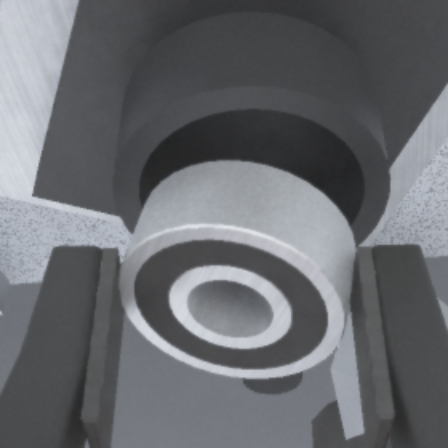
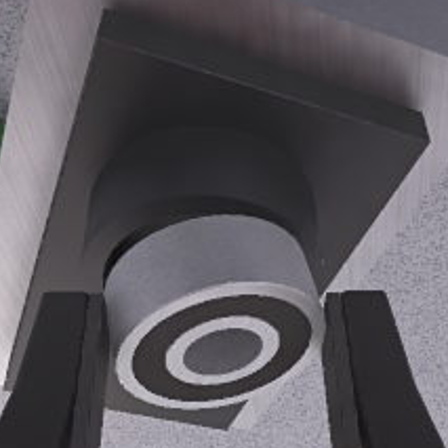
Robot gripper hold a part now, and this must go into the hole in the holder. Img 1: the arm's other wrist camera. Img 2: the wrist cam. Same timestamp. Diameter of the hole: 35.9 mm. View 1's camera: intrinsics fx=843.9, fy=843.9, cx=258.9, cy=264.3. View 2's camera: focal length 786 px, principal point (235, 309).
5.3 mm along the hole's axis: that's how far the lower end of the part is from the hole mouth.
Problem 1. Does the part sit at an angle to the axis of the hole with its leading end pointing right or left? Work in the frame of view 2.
left

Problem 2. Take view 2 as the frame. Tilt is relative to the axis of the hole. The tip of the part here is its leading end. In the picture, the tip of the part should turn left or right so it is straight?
right

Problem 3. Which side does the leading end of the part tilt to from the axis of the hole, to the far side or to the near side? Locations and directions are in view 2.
near side

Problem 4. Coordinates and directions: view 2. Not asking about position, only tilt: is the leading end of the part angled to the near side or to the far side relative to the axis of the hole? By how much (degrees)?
3 degrees to the near side

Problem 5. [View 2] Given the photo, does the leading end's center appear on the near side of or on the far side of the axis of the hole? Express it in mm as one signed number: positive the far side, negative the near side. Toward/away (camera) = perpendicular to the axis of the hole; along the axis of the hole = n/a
-5.7

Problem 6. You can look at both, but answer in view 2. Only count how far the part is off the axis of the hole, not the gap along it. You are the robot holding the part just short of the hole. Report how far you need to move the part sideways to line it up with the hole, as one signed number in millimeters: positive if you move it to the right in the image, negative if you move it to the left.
-0.7 mm

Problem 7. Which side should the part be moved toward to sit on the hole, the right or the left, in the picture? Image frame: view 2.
left
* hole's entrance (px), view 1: (252, 196)
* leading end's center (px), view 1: (247, 245)
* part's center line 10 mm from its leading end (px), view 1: (234, 291)
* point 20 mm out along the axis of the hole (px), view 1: (254, 296)
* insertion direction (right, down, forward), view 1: [-0.02, -0.77, 0.64]
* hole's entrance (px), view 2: (202, 286)
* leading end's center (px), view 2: (206, 287)
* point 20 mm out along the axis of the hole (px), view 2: (201, 377)
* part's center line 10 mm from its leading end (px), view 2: (218, 333)
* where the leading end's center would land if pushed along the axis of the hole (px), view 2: (206, 264)
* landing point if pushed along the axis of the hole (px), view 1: (246, 220)

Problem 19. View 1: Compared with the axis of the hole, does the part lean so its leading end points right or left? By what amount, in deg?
11 degrees right

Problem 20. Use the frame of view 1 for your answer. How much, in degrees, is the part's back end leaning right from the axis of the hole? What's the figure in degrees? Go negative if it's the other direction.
-11
